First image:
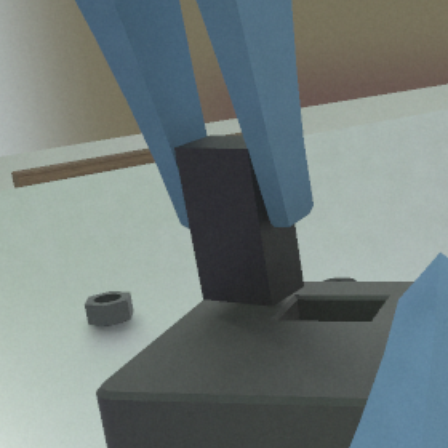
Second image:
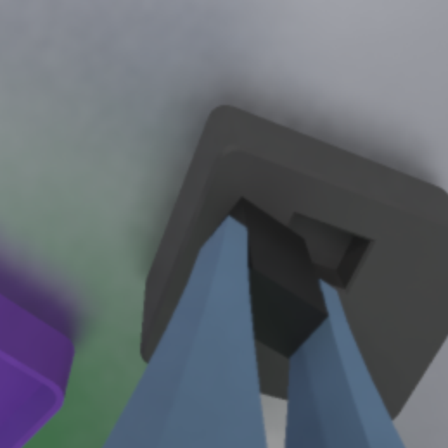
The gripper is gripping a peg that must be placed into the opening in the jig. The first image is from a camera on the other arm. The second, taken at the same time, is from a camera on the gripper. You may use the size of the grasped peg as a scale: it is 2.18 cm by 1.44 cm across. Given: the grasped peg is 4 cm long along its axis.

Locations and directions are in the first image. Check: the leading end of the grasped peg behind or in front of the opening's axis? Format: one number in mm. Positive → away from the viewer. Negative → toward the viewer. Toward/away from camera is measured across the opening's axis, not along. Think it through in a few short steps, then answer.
The first image: tip at [254, 293], opening at [331, 307]
The second image: tip at [257, 237], opening at [321, 254]
Let g be the gap along the axis, d the offset away from the first image's camera, and s the offset to the right in the first image
s ≈ -19.2 mm
In the first image it looks 5.9 mm out along the axis: 0.94 g + 0.34 d + 0.01 s = 5.9
In the second image it looks -11.5 mm out along the axis: 0.49 g - 0.79 d + 0.37 s = -11.5
Solving: g = 3.6 mm, d = 7.8 mm
Answer: +7.8

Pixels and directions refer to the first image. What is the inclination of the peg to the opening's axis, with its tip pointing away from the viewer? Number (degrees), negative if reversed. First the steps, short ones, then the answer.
If it were straight, the peg would be seen about 72° from end-on
It's seen about 71° from end-on
Its rear end leans 72 - 71 = 1° toward the viewer, so its tip points away from the viewer
Answer: +1

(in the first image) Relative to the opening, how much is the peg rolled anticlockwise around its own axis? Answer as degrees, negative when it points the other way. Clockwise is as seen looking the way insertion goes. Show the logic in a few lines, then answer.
Across its tip, its midline runs from [220, 289] to [288, 296]
Matched to the opening, that would run from [214, 293] to [293, 292]
So it's rolled about 15° clockwise
Answer: -15

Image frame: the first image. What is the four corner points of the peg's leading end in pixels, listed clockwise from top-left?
[203, 299], [236, 280], [304, 286], [272, 306]

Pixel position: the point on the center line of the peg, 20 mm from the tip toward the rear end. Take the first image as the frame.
[241, 219]

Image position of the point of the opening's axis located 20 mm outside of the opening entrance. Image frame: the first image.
[323, 232]

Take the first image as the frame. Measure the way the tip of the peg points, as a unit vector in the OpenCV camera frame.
[0.08, 0.93, 0.36]

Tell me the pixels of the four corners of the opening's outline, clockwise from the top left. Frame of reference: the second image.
[295, 215], [371, 242], [345, 291], [271, 267]

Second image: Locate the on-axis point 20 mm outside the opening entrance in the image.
[336, 288]

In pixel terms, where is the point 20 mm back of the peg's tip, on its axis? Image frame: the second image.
[264, 272]

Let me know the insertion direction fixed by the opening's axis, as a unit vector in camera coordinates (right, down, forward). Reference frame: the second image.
[-0.13, -0.47, 0.87]

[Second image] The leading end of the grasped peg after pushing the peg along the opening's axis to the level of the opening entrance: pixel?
[256, 231]

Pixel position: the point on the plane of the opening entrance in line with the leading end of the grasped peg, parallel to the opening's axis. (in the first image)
[255, 306]
